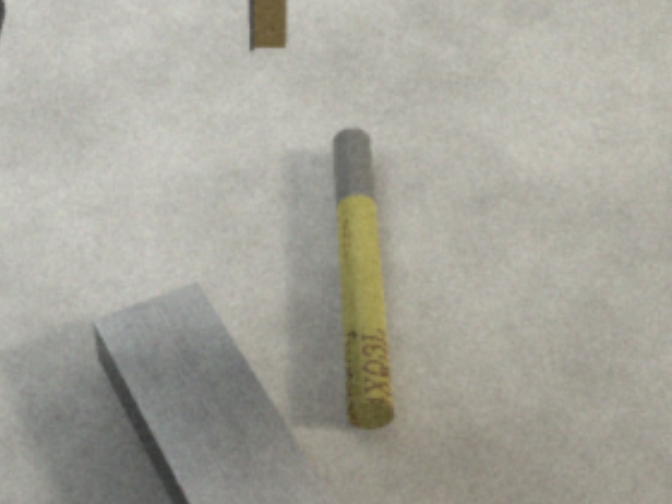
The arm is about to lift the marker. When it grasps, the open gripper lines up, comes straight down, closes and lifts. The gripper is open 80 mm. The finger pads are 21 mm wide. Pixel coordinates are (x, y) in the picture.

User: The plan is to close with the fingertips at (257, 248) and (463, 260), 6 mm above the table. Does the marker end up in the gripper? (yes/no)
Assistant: yes
